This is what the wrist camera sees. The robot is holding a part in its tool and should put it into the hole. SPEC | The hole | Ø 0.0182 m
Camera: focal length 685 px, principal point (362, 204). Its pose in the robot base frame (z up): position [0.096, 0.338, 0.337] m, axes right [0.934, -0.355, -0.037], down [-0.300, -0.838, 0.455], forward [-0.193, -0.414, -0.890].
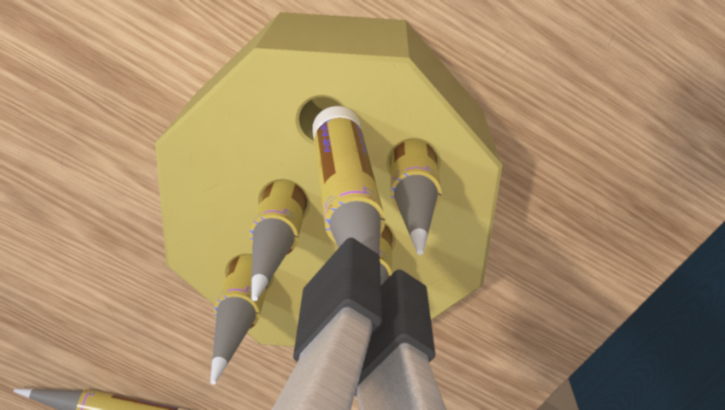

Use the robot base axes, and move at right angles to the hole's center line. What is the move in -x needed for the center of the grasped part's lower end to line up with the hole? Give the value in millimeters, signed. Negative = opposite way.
4
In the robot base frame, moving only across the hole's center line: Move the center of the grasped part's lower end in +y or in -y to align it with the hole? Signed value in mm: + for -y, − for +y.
-3
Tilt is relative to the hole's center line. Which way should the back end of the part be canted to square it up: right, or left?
It should be canted left.
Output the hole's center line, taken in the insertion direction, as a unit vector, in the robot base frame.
[0.00, 0.00, -1.00]
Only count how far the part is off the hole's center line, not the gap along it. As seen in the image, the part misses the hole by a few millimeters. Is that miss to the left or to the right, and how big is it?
To the right, 5 mm
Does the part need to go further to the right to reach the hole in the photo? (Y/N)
N
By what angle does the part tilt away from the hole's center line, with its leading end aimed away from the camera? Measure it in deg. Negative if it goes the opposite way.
-3
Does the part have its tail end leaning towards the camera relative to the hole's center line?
No
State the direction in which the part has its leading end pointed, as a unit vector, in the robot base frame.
[-0.11, 0.14, -0.98]
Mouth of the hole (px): (323, 121)
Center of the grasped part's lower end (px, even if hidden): (336, 127)
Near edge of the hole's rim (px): (328, 98)
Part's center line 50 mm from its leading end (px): (350, 198)
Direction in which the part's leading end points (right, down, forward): [-0.12, -0.53, 0.84]
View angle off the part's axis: 26 degrees
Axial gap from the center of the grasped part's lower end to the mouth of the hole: 2 mm
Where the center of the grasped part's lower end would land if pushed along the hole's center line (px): (336, 125)
